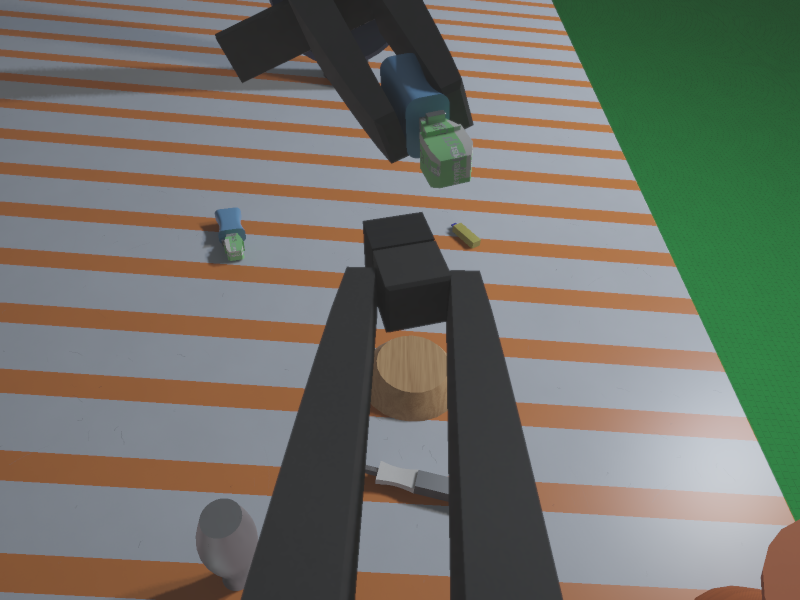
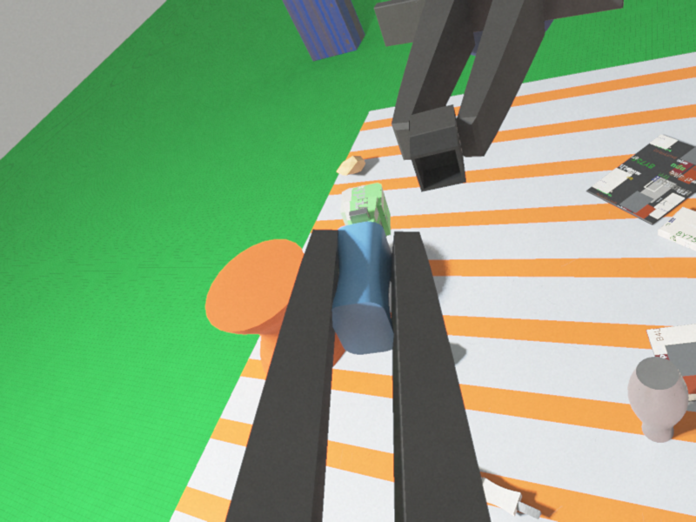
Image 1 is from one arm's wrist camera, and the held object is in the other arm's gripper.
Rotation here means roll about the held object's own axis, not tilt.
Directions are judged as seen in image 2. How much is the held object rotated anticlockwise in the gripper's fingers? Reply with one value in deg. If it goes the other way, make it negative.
16

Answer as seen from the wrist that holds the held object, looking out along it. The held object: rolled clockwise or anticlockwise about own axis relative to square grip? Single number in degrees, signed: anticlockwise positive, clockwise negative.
16

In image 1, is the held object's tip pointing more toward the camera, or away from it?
toward
